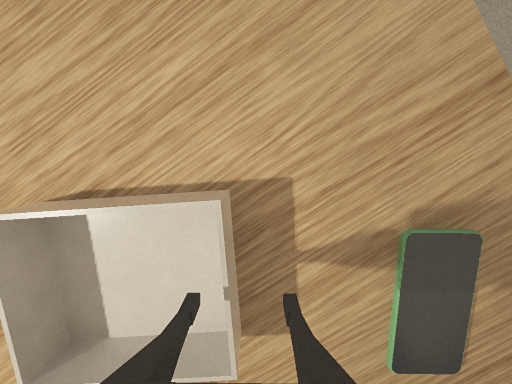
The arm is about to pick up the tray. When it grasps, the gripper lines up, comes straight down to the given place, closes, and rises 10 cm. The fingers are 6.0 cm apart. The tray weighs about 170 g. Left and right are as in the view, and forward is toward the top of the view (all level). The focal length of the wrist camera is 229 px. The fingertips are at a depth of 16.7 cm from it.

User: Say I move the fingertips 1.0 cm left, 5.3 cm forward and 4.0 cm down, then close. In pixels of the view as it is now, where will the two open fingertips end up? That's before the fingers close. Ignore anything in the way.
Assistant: (198, 214) and (267, 215)

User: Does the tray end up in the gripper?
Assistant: Yes.

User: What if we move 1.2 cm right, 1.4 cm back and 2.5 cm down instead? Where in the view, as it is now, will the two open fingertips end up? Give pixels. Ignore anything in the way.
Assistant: (223, 295) and (293, 295)
